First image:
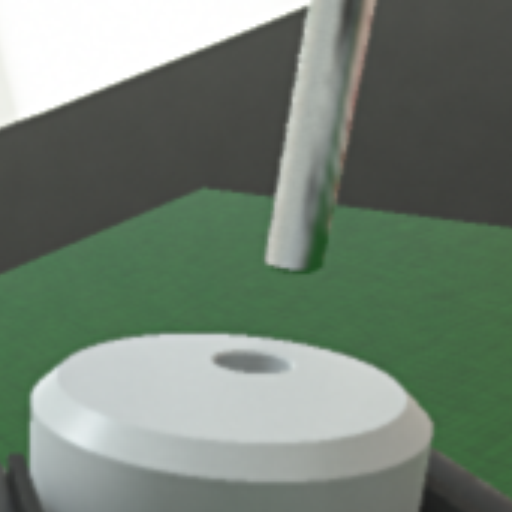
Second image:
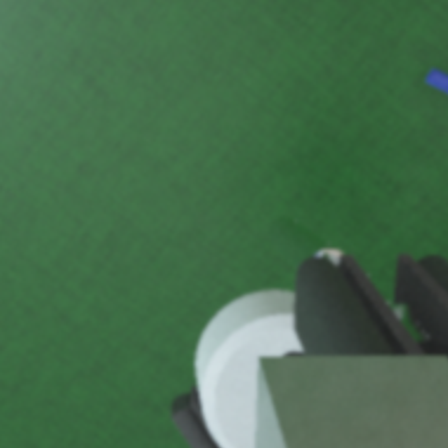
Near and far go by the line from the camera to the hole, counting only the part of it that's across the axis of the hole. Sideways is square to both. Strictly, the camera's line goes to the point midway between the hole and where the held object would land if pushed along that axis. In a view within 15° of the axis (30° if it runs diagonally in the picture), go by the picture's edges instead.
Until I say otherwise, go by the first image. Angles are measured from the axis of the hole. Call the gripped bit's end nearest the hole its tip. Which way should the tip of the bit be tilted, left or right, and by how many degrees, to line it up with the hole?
Right, 3 degrees

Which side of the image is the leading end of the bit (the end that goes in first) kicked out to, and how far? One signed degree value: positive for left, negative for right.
3°

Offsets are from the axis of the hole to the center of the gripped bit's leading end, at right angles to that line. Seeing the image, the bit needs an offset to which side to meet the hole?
The left

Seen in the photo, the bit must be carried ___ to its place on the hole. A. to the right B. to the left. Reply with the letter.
B

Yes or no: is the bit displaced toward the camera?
No
